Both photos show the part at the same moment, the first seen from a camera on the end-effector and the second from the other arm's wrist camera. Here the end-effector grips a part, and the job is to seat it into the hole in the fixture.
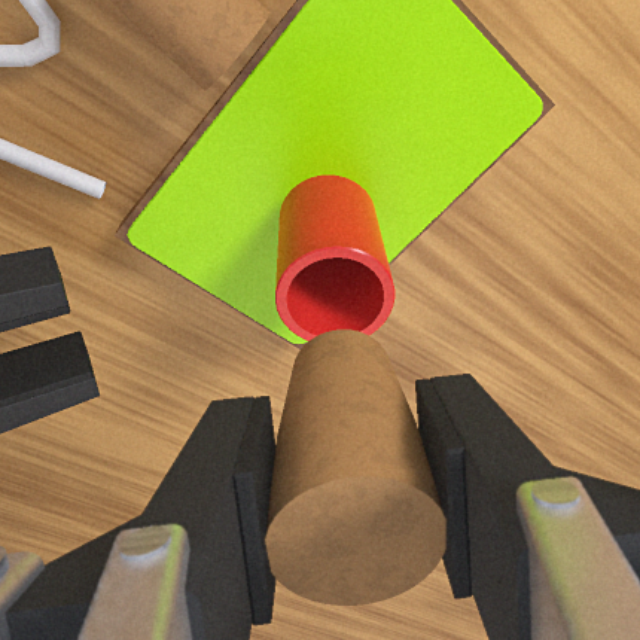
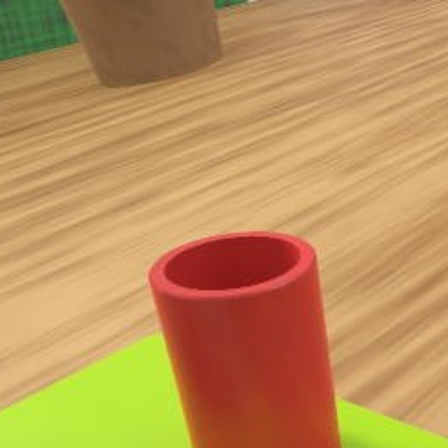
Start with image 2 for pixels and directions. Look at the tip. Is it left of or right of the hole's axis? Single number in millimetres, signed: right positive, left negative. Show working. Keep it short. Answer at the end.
Tip at [162, 69], hole at [233, 261]
Gap along the axis ≈ 32.3 mm
Pushed straight in, it lands at [204, 265]
Its miss has a component of 28.9 px left
Scale that way ≈ 5.75 px/mm
Offset = 28.9 / 5.75 = 5.0 mm
Answer: -5.0
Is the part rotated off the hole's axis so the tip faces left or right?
right
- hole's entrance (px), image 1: [335, 299]
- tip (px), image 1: [341, 371]
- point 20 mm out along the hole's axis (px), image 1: [340, 351]
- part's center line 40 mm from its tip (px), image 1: [357, 538]
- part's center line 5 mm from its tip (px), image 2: [150, 34]
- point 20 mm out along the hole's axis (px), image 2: [210, 146]
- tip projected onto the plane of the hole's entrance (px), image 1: [333, 282]
